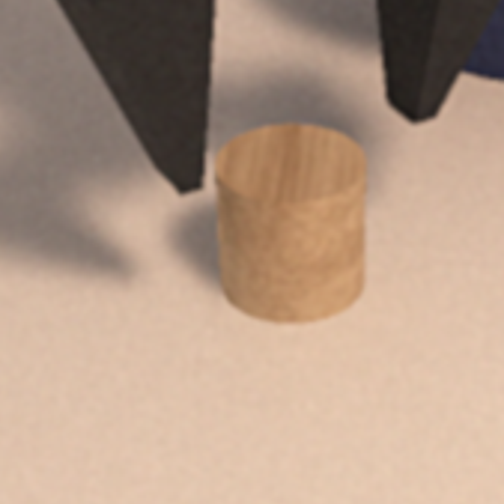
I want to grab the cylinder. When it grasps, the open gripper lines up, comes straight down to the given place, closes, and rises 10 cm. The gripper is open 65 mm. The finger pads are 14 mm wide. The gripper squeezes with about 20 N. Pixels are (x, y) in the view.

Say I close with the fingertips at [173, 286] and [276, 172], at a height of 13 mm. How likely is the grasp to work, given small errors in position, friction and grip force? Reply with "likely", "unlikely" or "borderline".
borderline
